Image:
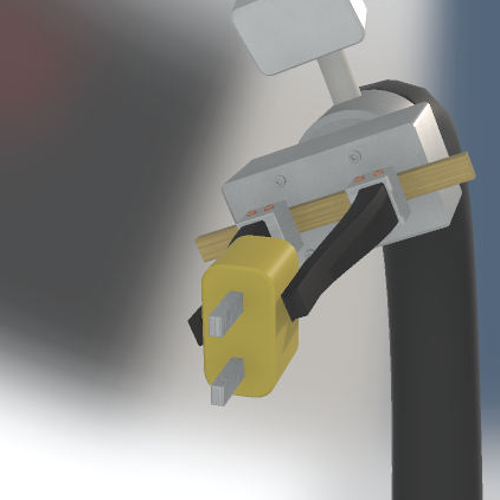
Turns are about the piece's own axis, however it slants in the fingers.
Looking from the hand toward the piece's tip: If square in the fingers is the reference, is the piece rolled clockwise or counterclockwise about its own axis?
counterclockwise
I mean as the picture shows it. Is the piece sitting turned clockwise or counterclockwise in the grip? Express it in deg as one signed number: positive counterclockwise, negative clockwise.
-22.7
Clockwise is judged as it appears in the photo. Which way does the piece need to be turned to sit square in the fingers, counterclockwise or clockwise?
counterclockwise
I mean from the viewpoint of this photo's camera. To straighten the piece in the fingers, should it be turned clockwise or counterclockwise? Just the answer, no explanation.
counterclockwise
